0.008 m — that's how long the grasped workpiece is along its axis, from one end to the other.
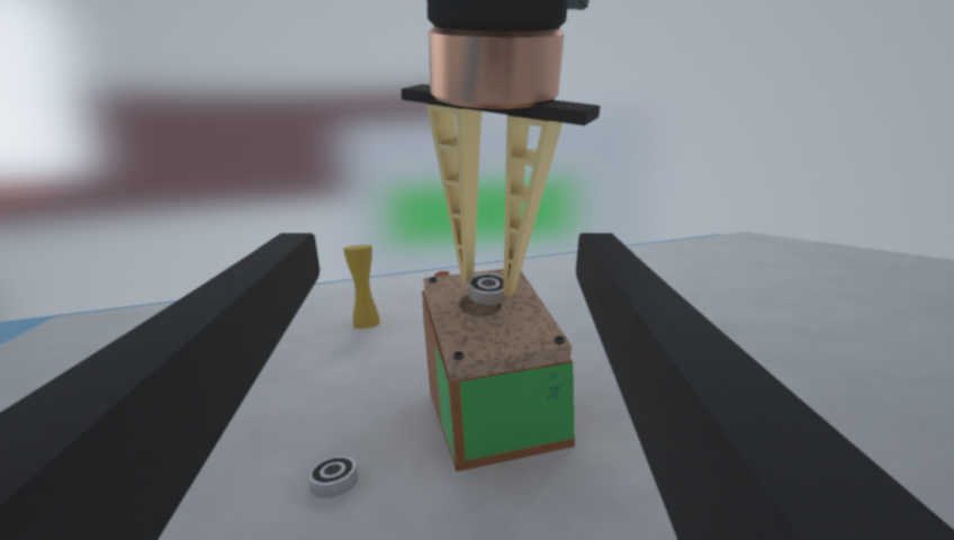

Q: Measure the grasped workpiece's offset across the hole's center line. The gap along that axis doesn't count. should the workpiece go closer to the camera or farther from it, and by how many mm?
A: farther from the camera, 2.3 mm
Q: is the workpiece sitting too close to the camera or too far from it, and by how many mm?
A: too close to the camera, 2.3 mm
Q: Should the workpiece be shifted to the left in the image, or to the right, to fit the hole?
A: It should be shifted to the left.
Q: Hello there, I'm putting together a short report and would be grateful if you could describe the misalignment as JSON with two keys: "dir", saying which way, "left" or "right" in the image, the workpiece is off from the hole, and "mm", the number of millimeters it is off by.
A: {"dir": "right", "mm": 4.9}
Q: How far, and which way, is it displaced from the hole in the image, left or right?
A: 4.9 mm right
